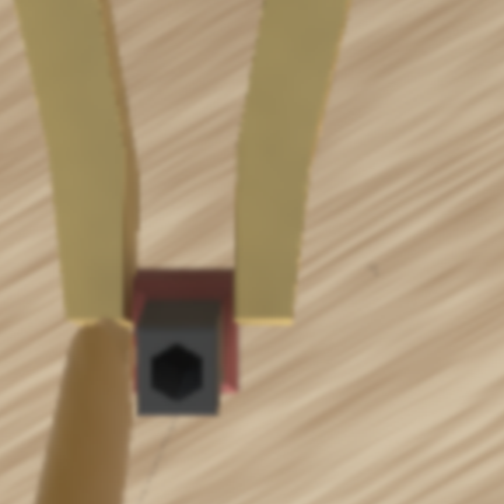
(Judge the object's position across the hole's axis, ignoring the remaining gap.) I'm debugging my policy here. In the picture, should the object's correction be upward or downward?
Downward
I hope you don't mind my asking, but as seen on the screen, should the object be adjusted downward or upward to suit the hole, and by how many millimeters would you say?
Downward, 7 mm
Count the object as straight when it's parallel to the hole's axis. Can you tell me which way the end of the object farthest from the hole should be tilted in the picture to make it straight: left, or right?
Left
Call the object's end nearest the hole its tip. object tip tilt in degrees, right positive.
-2.0
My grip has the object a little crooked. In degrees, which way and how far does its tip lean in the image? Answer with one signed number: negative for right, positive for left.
2.0°
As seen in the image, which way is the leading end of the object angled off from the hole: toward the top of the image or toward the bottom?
top
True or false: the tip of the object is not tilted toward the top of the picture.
False
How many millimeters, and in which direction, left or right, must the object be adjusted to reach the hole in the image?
5 mm, right
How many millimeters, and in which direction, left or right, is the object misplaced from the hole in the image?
5 mm, left
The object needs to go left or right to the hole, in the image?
Right
